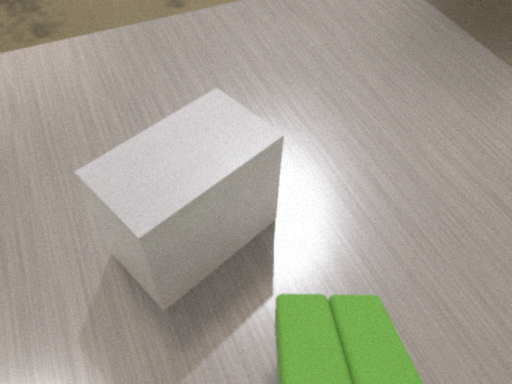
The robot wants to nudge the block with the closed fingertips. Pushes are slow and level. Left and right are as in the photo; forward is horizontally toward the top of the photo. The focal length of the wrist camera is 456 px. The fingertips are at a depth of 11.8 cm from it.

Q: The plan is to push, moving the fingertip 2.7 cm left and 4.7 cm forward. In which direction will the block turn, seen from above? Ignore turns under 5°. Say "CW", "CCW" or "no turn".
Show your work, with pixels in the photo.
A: The push goes from (326, 311) to (229, 173).
In the photo, it goes mostly up.
The center of mass is at (190, 198). Projected to the push's height, it's at (189, 189).
The push's line passes right of the center of mass.
Pushing up, right of the center of mass, turns it counterclockwise.
Answer: CCW

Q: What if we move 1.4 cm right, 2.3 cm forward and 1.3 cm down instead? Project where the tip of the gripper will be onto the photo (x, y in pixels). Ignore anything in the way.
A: (357, 259)
